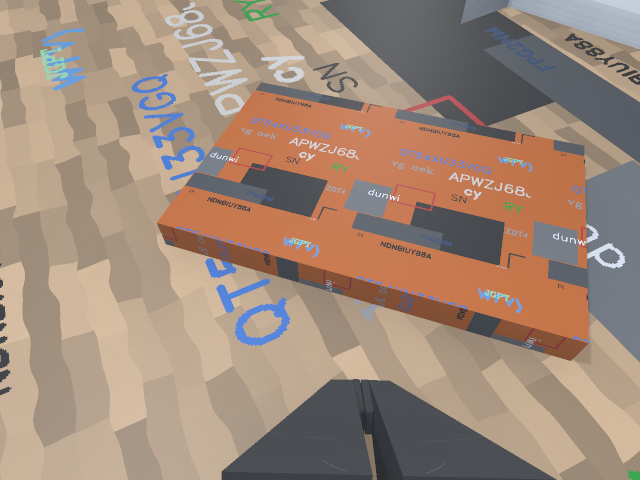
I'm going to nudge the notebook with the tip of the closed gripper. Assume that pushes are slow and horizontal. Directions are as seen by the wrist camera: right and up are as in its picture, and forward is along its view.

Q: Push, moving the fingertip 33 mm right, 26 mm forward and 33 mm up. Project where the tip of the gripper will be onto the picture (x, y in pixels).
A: (447, 270)

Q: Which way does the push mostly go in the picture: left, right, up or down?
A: up

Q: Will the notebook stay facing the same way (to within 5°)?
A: No

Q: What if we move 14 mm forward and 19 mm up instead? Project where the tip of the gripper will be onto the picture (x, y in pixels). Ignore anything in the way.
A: (356, 316)

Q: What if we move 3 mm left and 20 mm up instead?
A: (350, 320)

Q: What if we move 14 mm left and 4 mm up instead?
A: (313, 374)

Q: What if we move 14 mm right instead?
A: (407, 389)

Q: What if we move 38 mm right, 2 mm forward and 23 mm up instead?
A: (487, 310)
